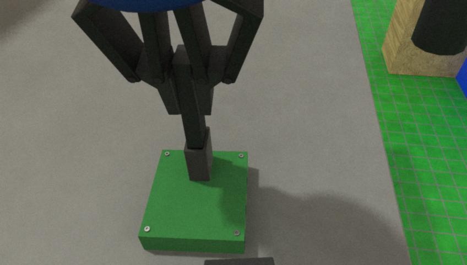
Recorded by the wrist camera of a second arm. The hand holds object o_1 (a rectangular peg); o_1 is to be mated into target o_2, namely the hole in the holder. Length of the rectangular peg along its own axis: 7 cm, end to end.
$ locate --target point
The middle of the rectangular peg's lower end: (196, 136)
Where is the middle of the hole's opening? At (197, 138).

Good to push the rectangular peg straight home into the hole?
Yes. It's lined up and straight, so guide it straight in.
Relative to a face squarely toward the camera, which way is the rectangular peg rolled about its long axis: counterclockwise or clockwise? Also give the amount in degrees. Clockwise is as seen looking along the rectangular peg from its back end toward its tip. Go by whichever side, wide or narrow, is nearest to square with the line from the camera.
clockwise, 14°
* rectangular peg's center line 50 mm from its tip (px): (188, 81)
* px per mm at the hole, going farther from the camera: 1.0
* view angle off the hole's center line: 44°
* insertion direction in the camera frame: [0.03, 0.70, 0.71]
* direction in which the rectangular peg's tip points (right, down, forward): [0.03, 0.71, 0.70]
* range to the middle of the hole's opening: 25.1 cm
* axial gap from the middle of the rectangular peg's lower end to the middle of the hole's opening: 1.8 mm
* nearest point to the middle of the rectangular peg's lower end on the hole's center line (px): (196, 136)
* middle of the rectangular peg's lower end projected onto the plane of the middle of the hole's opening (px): (197, 138)
